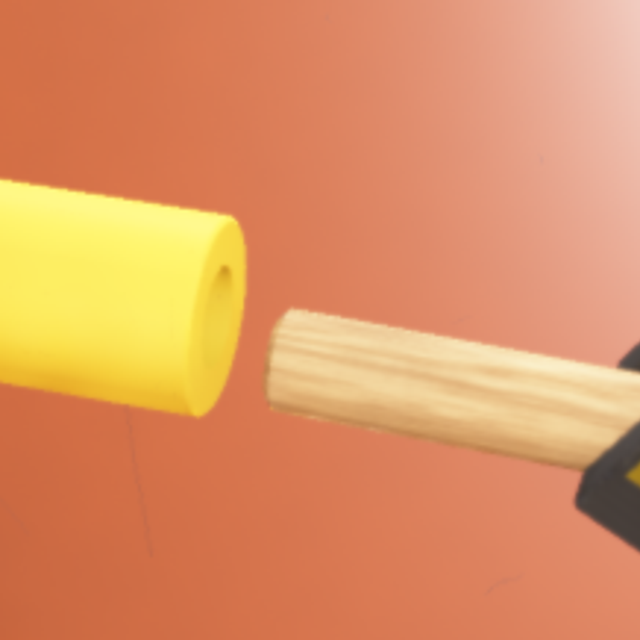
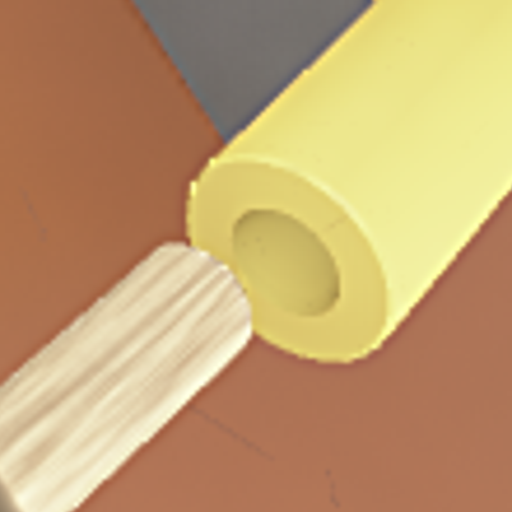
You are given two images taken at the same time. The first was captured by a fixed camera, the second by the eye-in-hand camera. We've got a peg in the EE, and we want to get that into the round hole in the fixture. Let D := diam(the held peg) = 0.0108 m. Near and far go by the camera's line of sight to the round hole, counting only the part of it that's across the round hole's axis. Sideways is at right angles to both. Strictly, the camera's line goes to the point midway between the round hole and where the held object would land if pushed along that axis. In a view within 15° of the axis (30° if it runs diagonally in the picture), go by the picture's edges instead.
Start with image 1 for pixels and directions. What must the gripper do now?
Move the peg 3 mm up in the image. Then guide it straight in.
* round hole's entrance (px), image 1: (217, 317)
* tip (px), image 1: (275, 358)
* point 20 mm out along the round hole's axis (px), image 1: (400, 347)
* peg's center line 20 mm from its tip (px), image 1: (460, 393)
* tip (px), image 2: (205, 292)
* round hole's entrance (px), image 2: (285, 263)
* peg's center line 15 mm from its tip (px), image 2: (88, 400)
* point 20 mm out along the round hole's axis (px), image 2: (141, 409)
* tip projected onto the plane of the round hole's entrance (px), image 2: (253, 244)
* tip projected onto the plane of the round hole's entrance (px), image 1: (211, 347)
